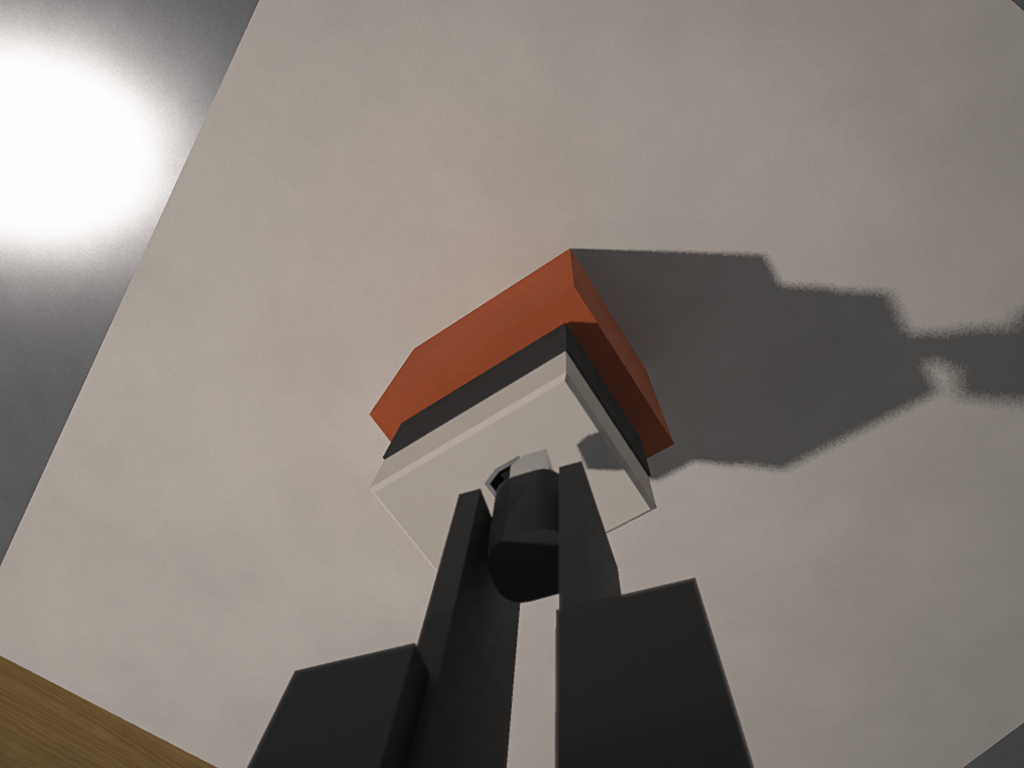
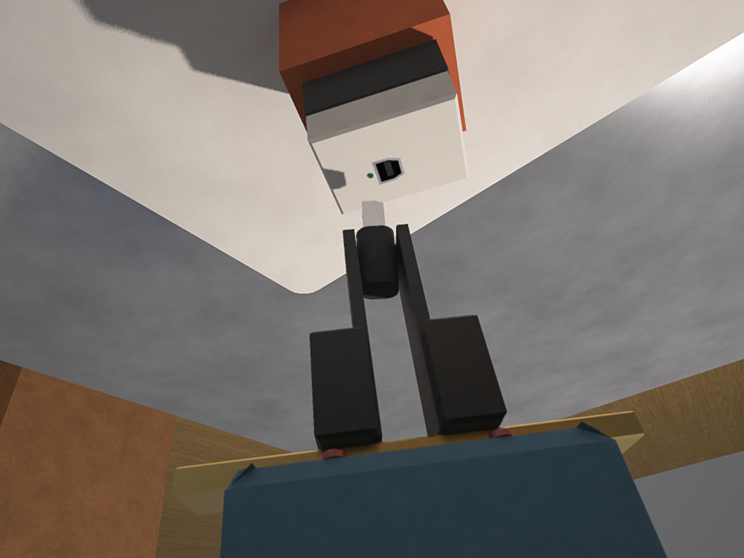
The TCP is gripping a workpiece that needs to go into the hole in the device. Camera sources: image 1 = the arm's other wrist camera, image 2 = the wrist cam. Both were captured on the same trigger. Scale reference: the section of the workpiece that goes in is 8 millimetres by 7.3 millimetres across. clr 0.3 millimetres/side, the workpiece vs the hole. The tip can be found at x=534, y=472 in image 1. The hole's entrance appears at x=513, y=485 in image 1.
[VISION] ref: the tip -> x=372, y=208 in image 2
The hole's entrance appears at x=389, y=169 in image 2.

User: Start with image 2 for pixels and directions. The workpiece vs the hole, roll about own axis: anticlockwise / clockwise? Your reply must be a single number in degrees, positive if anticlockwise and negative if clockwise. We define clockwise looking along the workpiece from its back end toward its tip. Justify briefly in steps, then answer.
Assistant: Across its tip, its midline runs from x=362, y=208 to x=383, y=207
Matched to the hole, that would run from x=362, y=210 to x=382, y=205
So it's rolled about 15° clockwise
Answer: -15
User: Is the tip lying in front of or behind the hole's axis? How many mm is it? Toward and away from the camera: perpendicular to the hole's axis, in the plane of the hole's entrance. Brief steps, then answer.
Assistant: Image 2: tip at x=372, y=208, hole at x=389, y=169
Image 1: tip at x=534, y=472, hole at x=513, y=485
Let g be the gap along the axis, d the offset away from image 2's camera, and s the offset to the right in image 2
s ≈ -8.2 mm
In image 2 it looks 11.2 mm out along the axis: 0.64 g + 0.77 d + 0.03 s = 11.2
In image 1 it looks -2.8 mm out along the axis: 0.49 g - 0.72 d + 0.49 s = -2.8
Solving: g = 11.0 mm, d = 5.8 mm
Answer: behind, 5.8 mm
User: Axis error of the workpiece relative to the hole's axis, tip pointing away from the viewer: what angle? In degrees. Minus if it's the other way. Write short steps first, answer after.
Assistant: Tip at x=372, y=208
30 mm back along its center line: x=378, y=280
If it were straight, that would be at x=384, y=275
The difference has a component of 4.6 px away from the viewer
At about 2.0 px/mm, that's 4.6 / 2.0 = 2.3 mm
Its back end leans asin(2.3 / 30) = 4° that way, so its tip points toward the viewer
Answer: -4
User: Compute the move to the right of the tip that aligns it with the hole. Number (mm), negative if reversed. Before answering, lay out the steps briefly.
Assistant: Tip at x=372, y=208, hole at x=389, y=169
Gap along the axis ≈ 10.9 mm
Pushed straight in, it lands at x=368, y=187
Its miss has a component of 23.2 px to the left
Scale that way ≈ 2.82 px/mm
Offset = 23.2 / 2.82 = 8.2 mm
Answer: 8.2
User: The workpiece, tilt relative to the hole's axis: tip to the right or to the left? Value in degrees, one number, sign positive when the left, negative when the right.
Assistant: -4
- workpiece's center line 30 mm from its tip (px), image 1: x=532, y=553
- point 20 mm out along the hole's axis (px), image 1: x=506, y=540
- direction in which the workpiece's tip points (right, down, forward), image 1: [0.04, -0.25, 0.97]
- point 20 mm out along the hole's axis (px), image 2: x=397, y=209
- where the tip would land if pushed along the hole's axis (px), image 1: x=536, y=447
